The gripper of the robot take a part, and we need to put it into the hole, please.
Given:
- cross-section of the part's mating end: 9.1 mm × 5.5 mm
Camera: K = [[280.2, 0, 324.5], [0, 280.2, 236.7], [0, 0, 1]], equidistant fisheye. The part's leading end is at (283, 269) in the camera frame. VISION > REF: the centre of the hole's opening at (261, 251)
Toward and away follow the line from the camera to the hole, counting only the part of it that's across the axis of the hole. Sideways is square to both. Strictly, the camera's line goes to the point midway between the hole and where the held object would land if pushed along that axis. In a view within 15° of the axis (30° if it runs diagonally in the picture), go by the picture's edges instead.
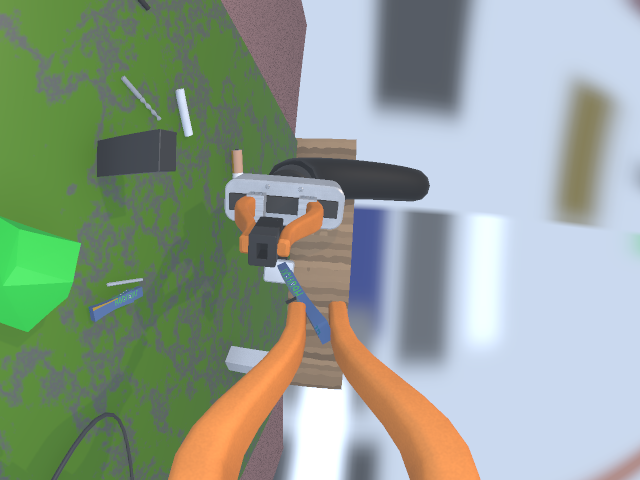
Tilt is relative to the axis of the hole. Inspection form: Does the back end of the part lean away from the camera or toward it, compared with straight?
The back end leans 8° toward the camera.

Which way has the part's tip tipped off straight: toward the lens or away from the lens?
Away from the lens, by 8°.

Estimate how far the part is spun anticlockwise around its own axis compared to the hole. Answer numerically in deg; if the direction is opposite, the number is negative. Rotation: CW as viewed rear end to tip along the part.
24

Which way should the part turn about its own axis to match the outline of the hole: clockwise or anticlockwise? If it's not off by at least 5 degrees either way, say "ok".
Clockwise

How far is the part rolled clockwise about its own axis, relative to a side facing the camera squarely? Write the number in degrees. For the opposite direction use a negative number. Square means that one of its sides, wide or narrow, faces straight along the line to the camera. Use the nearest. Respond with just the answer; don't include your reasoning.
7

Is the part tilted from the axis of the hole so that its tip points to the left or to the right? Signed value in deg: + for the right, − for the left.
-19

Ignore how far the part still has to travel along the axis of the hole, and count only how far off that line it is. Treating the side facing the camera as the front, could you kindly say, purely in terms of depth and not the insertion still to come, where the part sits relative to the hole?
Behind it

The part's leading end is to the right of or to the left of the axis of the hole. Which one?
Right

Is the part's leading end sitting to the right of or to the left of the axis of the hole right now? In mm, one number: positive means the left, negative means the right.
-15.9

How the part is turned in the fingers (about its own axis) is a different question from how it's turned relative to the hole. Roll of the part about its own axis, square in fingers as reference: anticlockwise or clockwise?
Anticlockwise
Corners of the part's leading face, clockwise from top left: (276, 265), (284, 261), (289, 273), (282, 276)
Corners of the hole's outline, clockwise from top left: (256, 243), (267, 244), (267, 259), (256, 258)
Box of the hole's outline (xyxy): [256, 243, 267, 259]
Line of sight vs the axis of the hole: 25 degrees
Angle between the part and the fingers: 21 degrees
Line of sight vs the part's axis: 29 degrees
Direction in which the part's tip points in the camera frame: [-0.39, -0.31, 0.87]
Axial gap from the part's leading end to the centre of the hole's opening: 5.3 mm
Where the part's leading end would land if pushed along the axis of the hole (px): (284, 265)
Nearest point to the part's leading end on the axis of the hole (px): (260, 254)
